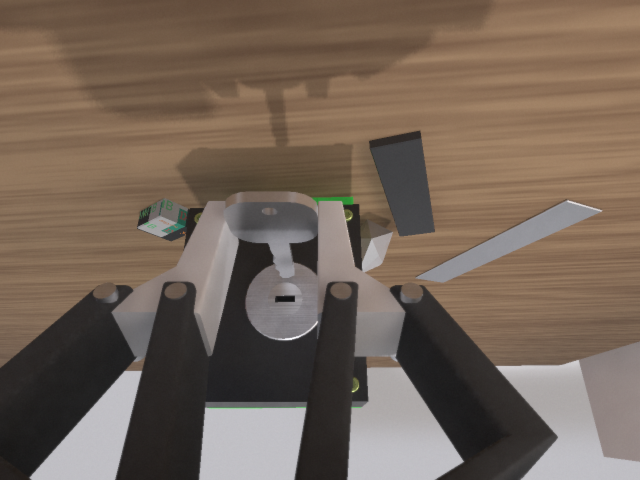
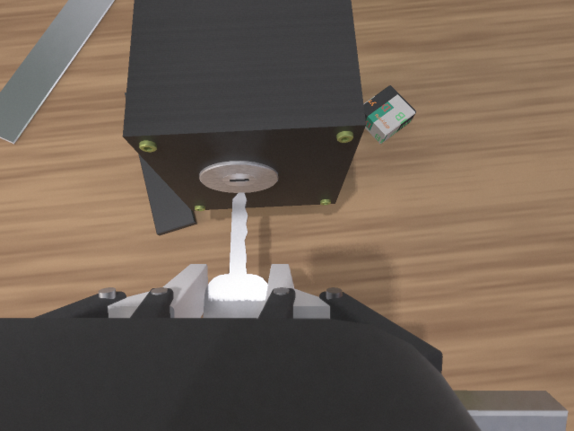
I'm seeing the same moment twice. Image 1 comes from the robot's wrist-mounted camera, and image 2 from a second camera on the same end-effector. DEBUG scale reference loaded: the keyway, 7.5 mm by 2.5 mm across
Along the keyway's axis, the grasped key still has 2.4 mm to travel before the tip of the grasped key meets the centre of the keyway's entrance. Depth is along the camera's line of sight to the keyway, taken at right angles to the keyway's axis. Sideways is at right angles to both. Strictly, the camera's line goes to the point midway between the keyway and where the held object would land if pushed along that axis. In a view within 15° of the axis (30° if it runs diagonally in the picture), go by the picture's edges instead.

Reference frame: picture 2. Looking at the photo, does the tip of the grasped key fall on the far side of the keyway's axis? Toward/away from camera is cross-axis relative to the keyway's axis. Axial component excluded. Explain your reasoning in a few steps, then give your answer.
Picture 2: tip at (241, 193), keyway at (239, 180)
Picture 1: tip at (285, 275), keyway at (285, 298)
Let g be the gap along the axis, d the offset away from picture 2's camera, and s the offset to the right in picture 2
s ≈ 0.9 mm
In picture 2 it looks 5.3 mm out along the axis: 0.93 g + 0.37 d = 5.3
In picture 1 it looks 8.0 mm out along the axis: 0.31 g + 0.8 d + 0.51 s = 8.0
Solving: g = 2.3 mm, d = 8.5 mm
Final answer: yes
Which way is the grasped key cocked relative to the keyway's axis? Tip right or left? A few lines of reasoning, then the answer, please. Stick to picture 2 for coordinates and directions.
Tip at (241, 193)
30 mm back along its center line: (239, 266)
If it were straight, that would be at (242, 266)
The difference has a component of 3.7 px left
At about 2.59 px/mm, that's 3.7 / 2.59 = 1.4 mm
Its tail end leans asin(1.4 / 30) = 3° that way, so its tip points right
Final answer: right
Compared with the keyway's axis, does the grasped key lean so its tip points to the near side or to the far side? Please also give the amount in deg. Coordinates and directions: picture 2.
0°
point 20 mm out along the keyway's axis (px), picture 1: (277, 281)
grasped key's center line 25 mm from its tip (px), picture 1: (279, 249)
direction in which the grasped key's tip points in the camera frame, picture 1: [0.00, 0.42, 0.91]
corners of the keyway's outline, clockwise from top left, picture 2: (229, 179), (248, 178), (249, 180), (230, 181)
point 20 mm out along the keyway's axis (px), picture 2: (240, 230)
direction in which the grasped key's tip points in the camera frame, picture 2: [0.00, -0.96, 0.27]
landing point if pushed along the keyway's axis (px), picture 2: (241, 187)
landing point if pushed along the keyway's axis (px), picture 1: (286, 277)
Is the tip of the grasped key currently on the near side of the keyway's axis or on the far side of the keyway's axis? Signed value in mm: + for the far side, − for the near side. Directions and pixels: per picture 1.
7.8
